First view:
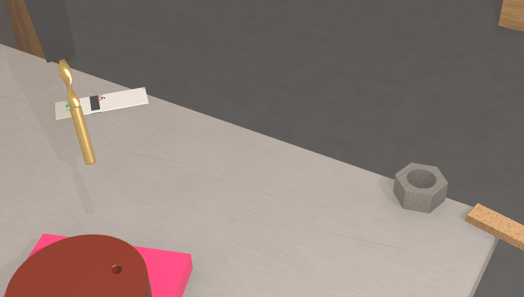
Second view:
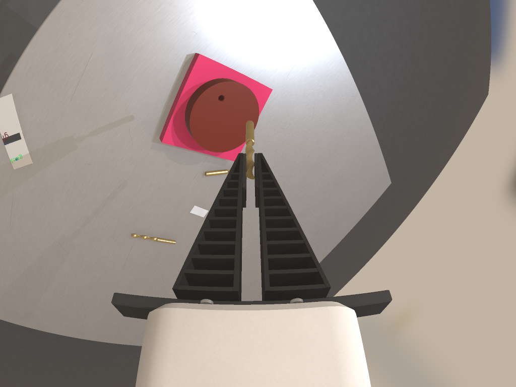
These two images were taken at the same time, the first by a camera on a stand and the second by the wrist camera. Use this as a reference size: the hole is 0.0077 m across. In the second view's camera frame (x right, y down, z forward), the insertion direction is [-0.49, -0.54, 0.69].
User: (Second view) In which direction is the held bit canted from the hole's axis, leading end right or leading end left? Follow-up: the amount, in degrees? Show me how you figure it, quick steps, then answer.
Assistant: Leading end at [249, 123]
50 mm back along its center line: [250, 151]
If it were straight, that would be at [279, 145]
The difference has a component of 26.4 px left
At about 1.12 px/mm, that's 26.4 / 1.12 = 23.6 mm
Its rear end leans asin(23.6 / 50) = 28° that way, so its leading end points right
Answer: right, 28 degrees
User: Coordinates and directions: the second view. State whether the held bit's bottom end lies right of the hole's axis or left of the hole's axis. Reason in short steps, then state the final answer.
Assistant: Leading end at [249, 123], hole at [221, 98]
Gap along the axis ≈ 91.1 mm
Pushed straight in, it lands at [214, 99]
Its miss has a component of 6.6 px left
Scale that way ≈ 0.76 px/mm
Offset = 6.6 / 0.76 = 8.7 mm
Answer: left
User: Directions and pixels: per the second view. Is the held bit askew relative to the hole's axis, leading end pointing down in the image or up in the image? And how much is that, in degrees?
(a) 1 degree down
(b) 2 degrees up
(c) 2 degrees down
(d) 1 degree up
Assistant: b
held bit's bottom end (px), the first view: [91, 163]
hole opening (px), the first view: [116, 269]
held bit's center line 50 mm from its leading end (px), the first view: [69, 87]
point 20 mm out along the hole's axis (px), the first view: [111, 249]
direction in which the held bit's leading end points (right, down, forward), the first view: [0.22, 0.95, 0.21]
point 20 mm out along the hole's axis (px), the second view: [227, 102]
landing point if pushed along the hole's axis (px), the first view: [114, 260]
